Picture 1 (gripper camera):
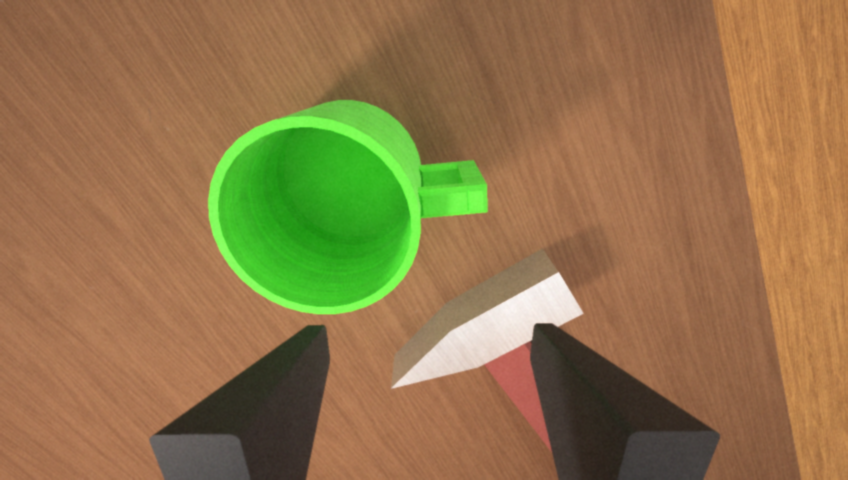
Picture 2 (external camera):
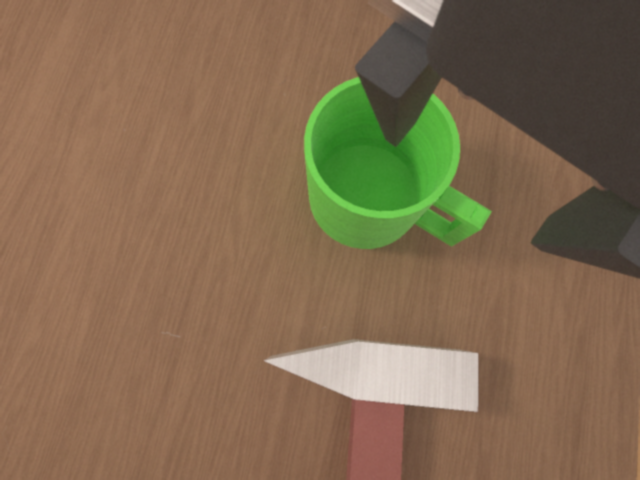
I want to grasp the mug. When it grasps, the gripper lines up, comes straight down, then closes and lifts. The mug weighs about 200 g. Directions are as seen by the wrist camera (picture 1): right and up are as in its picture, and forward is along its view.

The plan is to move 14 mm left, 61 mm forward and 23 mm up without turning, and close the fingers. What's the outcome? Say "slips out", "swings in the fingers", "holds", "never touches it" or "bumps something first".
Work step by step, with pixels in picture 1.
Open fingertips: (330, 253) and (462, 252)
Their height above the table: 64 mm
Way in: clear.
The fingers overlap it by 16 mm from their tips.
Width at the pads: 18 mm
Once gripped, the pads press on it head-on.
Weight: about 200 g
Center of mass: (351, 190), 34 mm horizontally from the middle of where it's gripped
The pads can hold that.
Answer: holds
